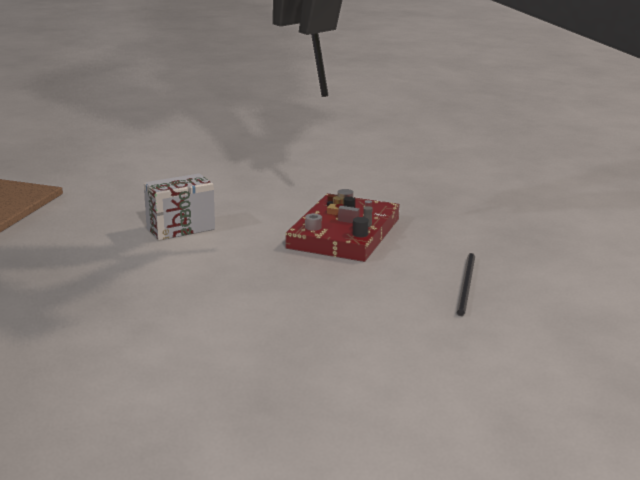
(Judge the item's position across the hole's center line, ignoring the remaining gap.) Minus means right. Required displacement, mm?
4 mm
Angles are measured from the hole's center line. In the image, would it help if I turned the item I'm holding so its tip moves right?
No
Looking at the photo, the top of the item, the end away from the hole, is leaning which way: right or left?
left
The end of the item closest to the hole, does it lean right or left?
It leans right.
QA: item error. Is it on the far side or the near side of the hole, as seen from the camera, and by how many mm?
Far side, 11 mm
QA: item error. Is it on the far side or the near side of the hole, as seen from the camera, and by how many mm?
Far side, 11 mm
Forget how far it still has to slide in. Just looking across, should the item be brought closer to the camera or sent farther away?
closer
